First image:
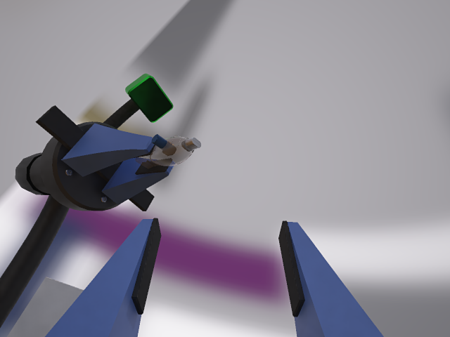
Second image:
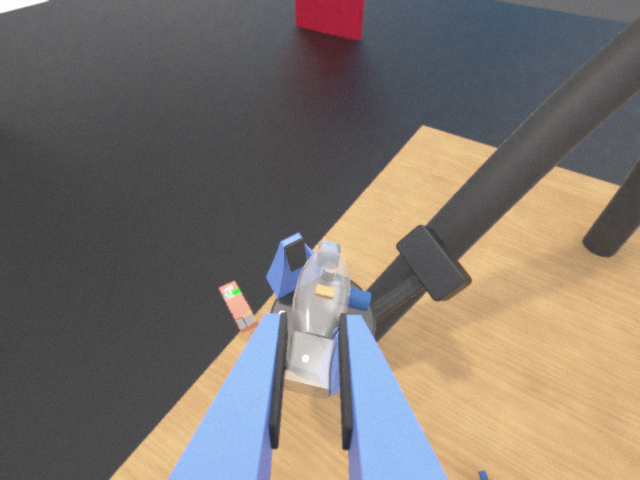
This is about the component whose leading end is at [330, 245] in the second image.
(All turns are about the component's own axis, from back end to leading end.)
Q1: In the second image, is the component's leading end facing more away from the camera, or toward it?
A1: Away
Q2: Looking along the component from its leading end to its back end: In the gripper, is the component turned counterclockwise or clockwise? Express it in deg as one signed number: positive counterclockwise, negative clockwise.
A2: 11
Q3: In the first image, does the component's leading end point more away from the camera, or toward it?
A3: Toward
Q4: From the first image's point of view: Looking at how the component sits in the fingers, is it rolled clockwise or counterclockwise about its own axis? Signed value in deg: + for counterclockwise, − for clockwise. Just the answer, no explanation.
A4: 11
